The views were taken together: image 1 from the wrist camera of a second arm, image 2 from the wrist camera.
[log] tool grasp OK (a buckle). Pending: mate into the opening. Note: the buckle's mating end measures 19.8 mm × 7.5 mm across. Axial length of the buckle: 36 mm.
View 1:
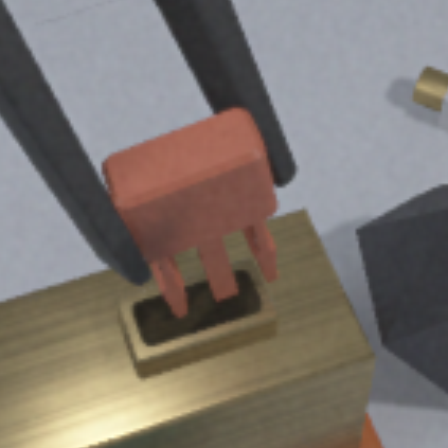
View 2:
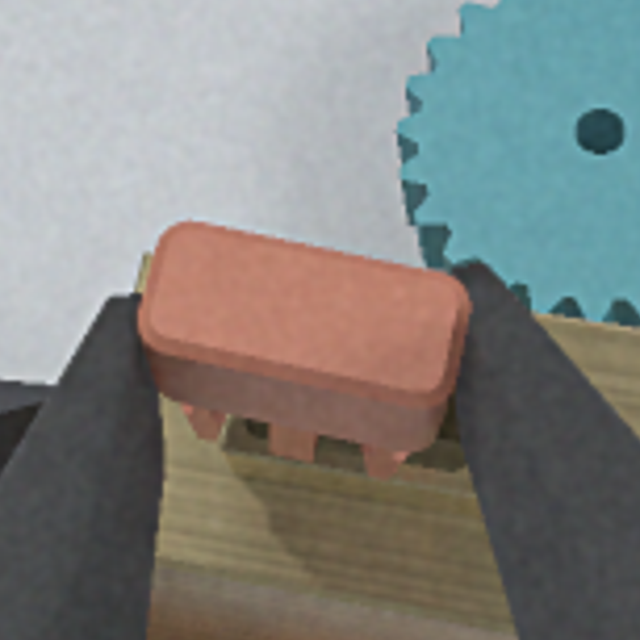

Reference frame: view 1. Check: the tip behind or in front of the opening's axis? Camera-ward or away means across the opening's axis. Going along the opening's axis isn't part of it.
behind

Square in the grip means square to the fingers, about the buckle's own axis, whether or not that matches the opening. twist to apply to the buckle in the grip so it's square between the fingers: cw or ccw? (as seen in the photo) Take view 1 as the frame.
ccw

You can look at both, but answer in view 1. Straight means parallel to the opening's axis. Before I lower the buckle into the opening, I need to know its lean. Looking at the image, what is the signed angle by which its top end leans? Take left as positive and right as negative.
9°

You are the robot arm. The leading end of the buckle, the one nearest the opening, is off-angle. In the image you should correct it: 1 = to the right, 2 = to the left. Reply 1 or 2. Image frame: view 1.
2
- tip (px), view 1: (220, 280)
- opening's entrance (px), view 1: (197, 307)
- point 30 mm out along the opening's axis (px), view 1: (193, 208)
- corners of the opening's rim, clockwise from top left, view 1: (128, 304), (247, 266), (265, 310), (144, 349)
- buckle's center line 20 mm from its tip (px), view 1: (199, 214)
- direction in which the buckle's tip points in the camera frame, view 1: [0.19, 0.64, 0.74]
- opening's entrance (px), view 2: (362, 410)
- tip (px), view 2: (300, 419)
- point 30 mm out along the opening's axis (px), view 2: (327, 285)
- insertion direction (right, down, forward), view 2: [0.14, 0.40, 0.90]
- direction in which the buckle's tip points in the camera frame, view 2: [0.02, 0.31, 0.95]
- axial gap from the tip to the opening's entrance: 2 mm
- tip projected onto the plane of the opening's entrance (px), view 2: (303, 426)
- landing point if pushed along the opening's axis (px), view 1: (220, 285)

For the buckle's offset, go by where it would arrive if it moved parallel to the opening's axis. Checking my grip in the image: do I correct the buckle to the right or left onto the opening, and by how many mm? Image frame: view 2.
Right, 6 mm
